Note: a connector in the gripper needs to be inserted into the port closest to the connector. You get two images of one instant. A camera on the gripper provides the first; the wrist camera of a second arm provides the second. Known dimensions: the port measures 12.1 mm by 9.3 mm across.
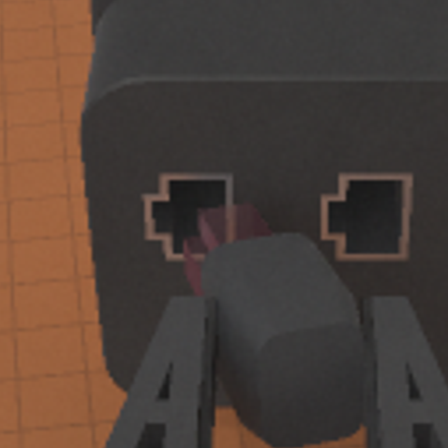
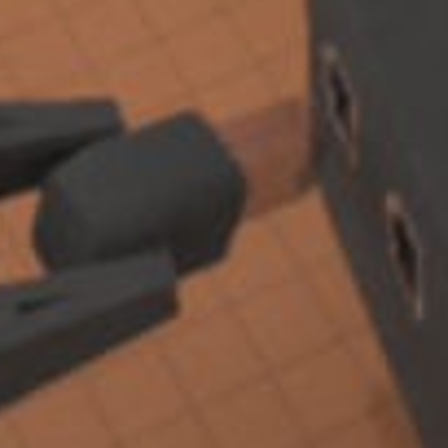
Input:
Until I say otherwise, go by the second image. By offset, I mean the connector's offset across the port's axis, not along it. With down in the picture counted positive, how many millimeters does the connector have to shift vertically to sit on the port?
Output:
-3.3 mm

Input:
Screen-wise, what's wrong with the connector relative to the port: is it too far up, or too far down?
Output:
It's too far down on the screen.

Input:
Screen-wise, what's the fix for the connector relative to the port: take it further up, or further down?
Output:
Take it further up on the screen.

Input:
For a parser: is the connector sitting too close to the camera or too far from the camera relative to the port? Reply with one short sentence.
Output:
It is too close to the camera.

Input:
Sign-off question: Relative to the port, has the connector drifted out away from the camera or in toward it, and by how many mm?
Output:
In toward the camera, 2.0 mm

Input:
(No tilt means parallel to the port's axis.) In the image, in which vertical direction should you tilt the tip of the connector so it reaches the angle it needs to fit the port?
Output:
Down

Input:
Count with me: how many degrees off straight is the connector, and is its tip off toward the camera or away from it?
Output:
23.0 degrees, away from the camera.

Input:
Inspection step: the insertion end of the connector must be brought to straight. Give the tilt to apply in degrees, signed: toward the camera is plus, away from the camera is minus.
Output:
23.0°
